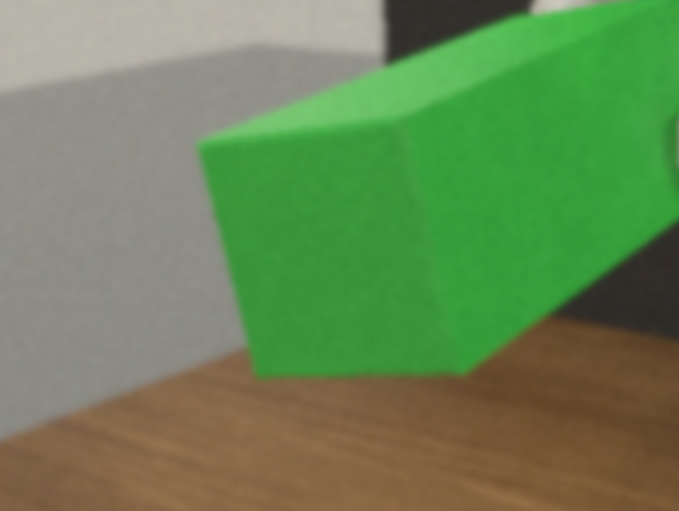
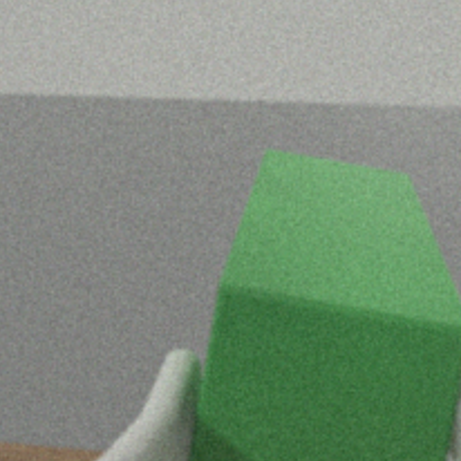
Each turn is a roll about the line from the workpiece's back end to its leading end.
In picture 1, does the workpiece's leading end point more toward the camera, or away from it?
toward
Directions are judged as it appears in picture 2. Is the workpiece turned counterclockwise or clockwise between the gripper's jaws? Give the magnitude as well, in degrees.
10.1° clockwise
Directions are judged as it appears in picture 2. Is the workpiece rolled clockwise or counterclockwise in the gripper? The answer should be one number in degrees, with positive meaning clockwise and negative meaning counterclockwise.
10.1
